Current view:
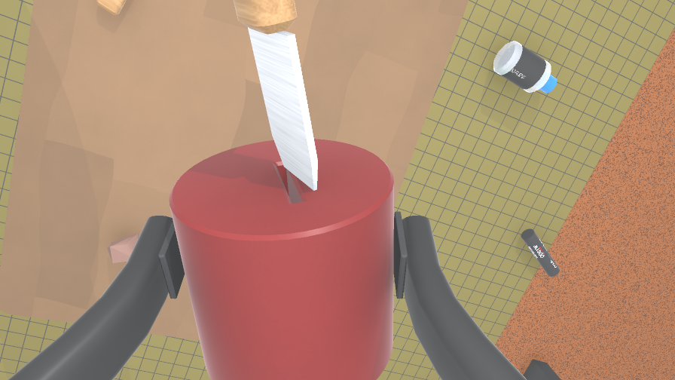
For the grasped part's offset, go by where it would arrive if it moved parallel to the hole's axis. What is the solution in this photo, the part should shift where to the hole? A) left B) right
A
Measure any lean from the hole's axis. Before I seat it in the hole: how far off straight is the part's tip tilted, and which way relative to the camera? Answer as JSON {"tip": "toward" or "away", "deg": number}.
{"tip": "away", "deg": 2.3}
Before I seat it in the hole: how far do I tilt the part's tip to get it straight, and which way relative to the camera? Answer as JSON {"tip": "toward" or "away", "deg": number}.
{"tip": "toward", "deg": 2.3}
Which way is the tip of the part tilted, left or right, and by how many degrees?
Right, 5.9 degrees
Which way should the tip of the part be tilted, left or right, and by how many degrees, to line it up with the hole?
Left, 5.9 degrees
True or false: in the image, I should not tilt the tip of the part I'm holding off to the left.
False
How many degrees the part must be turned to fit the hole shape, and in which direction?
14.6° clockwise
